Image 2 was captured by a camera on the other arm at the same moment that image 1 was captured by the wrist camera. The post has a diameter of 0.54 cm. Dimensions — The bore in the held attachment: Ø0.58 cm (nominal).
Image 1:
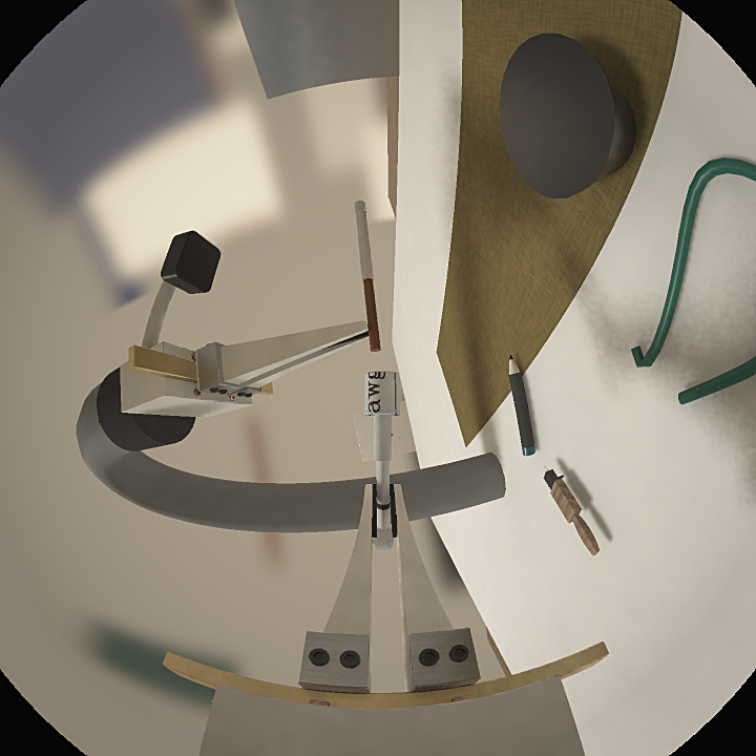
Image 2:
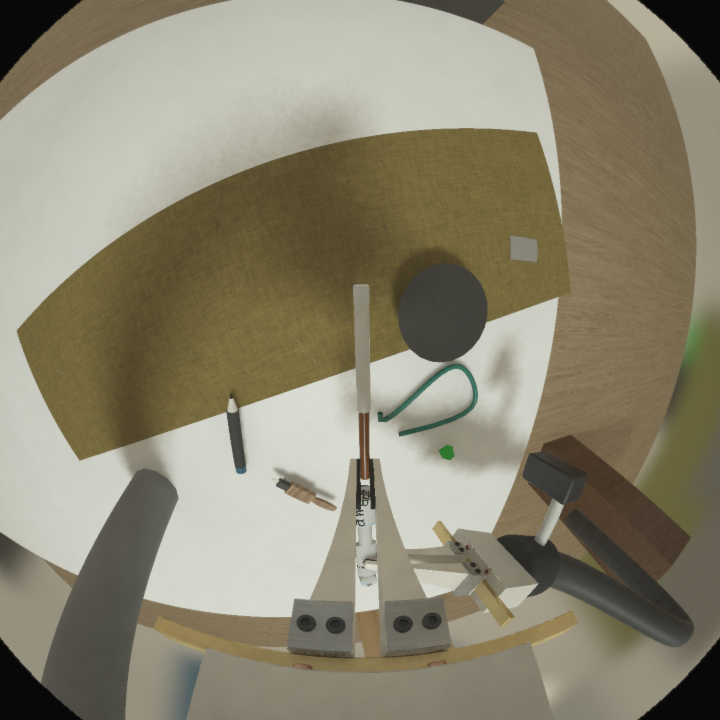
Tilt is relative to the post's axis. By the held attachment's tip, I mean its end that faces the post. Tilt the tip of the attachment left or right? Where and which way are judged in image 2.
Right
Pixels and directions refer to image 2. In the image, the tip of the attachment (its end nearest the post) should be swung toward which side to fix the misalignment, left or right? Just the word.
right
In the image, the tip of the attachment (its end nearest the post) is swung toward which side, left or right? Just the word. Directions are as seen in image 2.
left
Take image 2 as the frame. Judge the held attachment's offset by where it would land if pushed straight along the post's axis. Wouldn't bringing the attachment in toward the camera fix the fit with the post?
Yes
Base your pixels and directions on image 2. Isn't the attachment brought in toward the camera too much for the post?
No
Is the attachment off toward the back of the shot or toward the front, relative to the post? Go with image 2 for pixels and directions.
Toward the back
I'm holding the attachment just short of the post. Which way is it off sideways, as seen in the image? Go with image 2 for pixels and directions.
Left.
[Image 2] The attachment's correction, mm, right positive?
2 mm
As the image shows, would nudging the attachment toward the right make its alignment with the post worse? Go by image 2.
No
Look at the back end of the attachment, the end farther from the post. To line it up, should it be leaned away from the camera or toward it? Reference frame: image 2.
Away
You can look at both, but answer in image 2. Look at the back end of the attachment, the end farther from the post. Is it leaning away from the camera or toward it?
Toward it
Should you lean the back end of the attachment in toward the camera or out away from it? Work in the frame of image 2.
away
